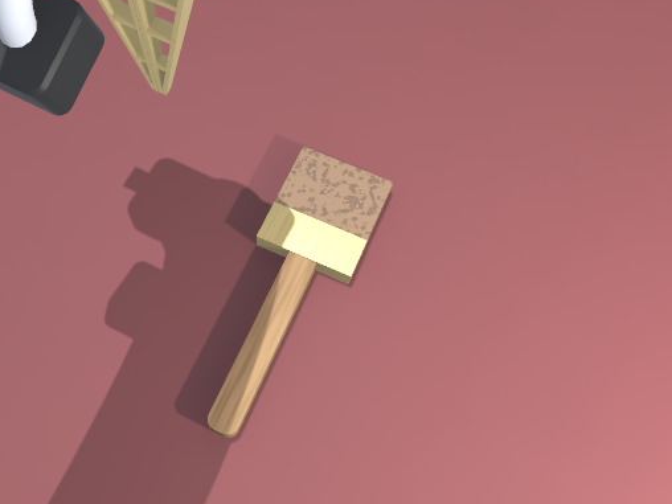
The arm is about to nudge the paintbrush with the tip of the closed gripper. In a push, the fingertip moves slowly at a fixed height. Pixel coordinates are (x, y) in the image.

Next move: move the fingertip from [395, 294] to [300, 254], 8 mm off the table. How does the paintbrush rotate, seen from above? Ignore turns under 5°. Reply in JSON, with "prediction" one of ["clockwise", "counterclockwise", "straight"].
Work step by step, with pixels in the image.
In the image, it goes mostly left.
The center of mass is at [304, 256].
The push's line passes through the center of mass.
Pushing left, through the center of mass, slides it with almost no turn.
Answer: {"prediction": "straight"}
